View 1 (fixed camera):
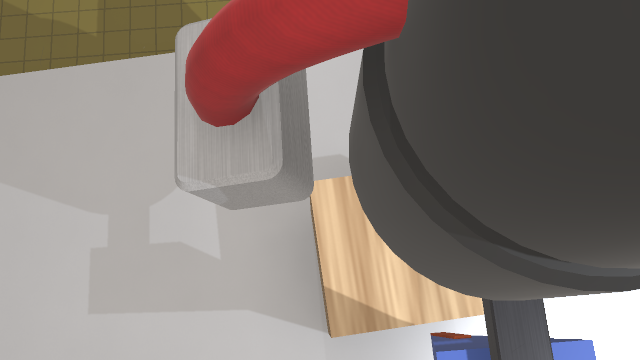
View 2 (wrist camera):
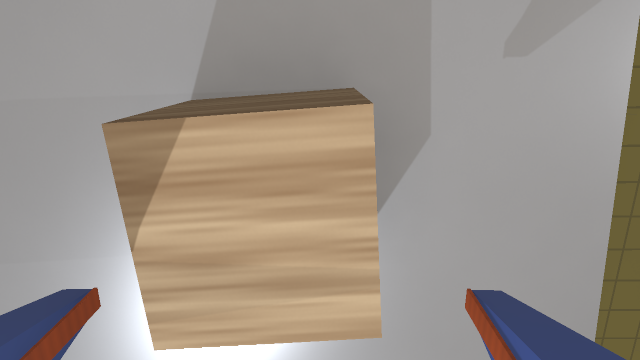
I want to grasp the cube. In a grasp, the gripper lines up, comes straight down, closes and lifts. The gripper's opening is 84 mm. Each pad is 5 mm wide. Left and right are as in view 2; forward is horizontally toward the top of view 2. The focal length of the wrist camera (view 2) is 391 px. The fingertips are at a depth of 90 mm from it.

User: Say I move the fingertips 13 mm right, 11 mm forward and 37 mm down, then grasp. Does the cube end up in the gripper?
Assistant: No.
